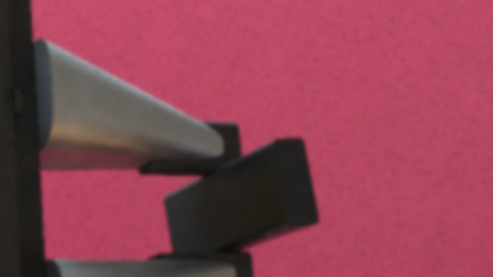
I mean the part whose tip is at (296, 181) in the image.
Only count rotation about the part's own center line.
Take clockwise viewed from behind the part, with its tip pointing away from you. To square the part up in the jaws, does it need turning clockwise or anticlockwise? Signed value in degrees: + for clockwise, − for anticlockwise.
-5
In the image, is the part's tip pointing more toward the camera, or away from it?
Toward
